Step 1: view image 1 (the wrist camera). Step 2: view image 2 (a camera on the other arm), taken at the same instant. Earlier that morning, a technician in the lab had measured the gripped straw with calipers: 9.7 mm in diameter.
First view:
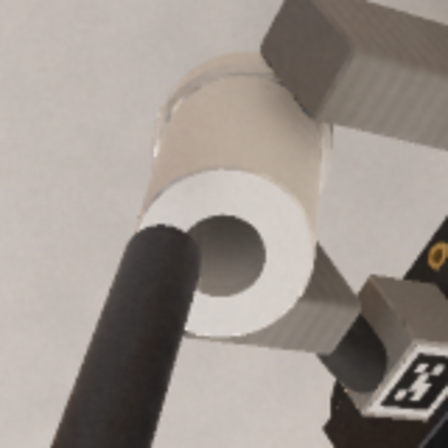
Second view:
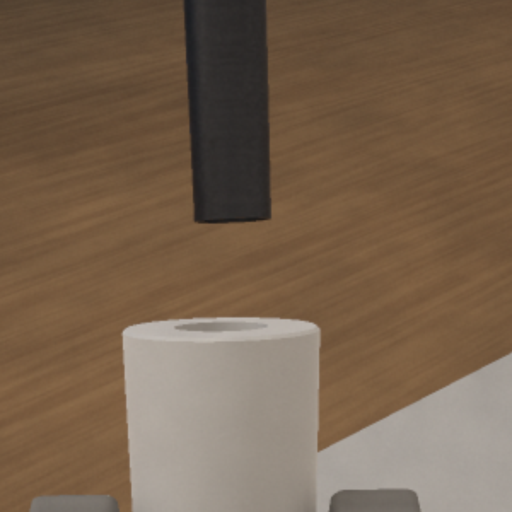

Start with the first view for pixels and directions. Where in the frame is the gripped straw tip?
[162, 262]

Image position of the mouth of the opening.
[221, 257]

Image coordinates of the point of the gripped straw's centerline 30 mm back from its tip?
[118, 396]

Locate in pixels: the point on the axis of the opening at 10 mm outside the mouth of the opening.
[215, 294]

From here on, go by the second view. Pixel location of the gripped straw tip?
[232, 220]

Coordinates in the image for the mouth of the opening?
[221, 326]

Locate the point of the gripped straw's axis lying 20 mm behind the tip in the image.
[226, 40]

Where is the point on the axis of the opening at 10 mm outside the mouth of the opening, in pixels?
[219, 238]

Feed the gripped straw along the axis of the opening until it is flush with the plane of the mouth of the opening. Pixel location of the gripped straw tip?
[234, 319]

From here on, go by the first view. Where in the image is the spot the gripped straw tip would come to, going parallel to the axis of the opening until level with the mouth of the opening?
[173, 218]

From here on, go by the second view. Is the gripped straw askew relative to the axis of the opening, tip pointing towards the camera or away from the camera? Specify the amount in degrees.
Towards, 2°

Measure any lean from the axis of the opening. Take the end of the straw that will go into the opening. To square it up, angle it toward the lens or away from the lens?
Away from the lens

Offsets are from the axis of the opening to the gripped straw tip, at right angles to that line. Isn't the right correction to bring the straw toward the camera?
Yes

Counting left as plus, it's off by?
-1.7 mm

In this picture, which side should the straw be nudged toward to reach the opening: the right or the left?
It should be nudged toward the left.

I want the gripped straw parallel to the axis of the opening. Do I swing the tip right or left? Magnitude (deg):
Left, 1°
